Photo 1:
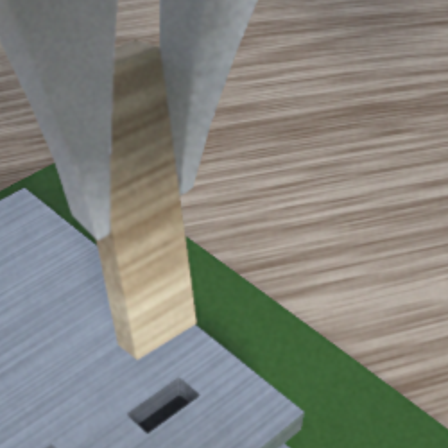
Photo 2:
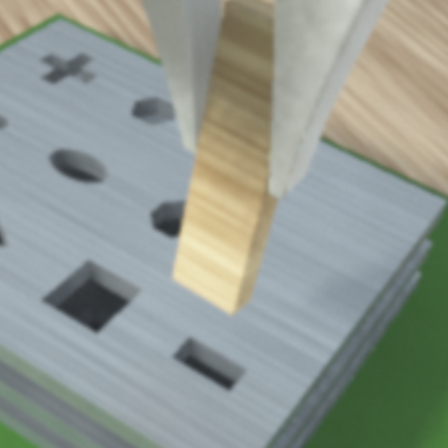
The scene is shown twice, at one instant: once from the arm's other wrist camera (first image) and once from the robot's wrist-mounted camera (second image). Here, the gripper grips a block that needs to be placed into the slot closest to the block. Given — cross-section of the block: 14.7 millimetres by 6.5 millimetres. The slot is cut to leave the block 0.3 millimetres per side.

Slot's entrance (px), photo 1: (163, 404)
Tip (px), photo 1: (157, 335)
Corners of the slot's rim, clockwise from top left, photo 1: (125, 414), (179, 376), (201, 395), (147, 434)
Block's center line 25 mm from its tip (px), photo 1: (139, 227)
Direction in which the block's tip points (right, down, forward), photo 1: [0.11, 0.78, 0.61]
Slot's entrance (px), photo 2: (209, 363)
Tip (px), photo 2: (211, 291)
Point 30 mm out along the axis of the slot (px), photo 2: (217, 269)
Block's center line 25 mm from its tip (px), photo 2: (235, 185)
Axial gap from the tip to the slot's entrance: 23.1 mm
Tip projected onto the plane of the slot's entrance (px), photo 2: (205, 361)
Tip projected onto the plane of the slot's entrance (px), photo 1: (160, 407)
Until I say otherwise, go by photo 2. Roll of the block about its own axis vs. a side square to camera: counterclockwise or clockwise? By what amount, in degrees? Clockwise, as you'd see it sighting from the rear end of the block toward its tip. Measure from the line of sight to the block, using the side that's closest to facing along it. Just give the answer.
28° clockwise
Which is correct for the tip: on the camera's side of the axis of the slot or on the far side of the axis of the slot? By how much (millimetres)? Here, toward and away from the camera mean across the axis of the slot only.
0.4 mm to the far side
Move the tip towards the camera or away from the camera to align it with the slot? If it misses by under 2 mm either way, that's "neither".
neither
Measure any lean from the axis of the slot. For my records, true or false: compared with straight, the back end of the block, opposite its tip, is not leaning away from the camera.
False
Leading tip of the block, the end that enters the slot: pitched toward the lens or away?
Toward the lens
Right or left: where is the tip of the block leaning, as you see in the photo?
left
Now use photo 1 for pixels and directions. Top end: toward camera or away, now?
away
